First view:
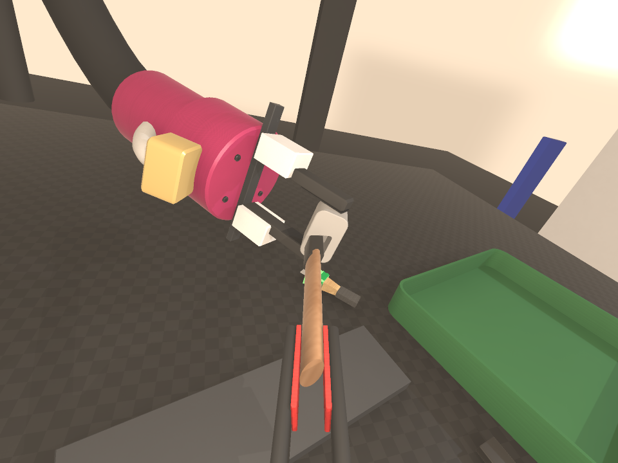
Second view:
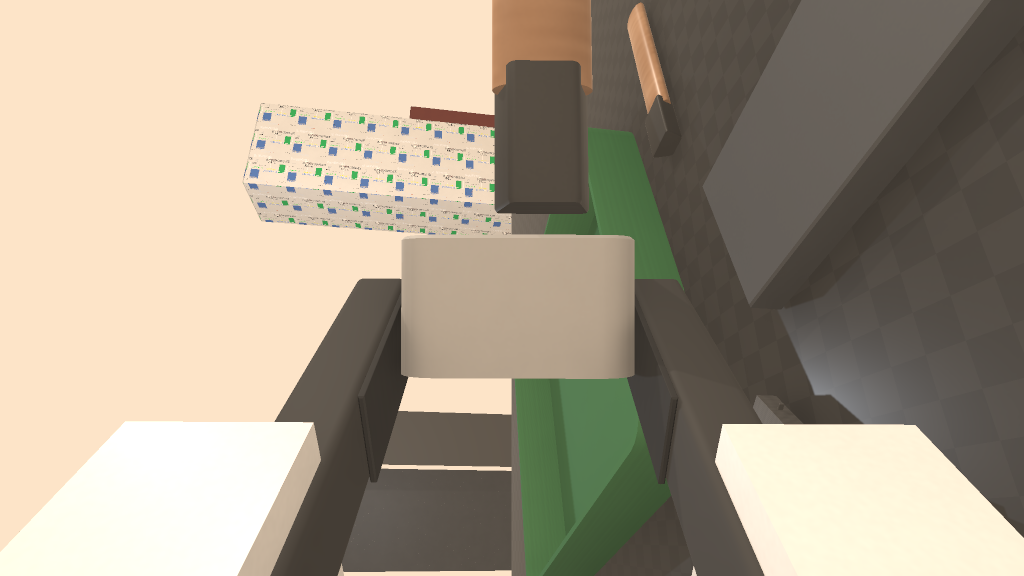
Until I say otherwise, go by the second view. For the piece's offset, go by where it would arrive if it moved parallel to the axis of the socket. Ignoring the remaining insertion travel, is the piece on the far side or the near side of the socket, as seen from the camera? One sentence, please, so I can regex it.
It is on the near side.
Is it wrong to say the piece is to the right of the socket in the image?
Yes
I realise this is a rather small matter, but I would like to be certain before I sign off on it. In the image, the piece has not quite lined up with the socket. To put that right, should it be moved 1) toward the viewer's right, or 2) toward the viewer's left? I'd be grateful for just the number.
1
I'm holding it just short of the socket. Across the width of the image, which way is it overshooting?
To the left.
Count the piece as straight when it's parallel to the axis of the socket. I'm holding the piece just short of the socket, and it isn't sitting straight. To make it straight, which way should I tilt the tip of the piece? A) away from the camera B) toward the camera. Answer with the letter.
A
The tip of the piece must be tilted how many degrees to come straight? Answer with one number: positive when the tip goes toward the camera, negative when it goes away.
-5°
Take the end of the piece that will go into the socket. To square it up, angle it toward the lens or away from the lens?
Away from the lens
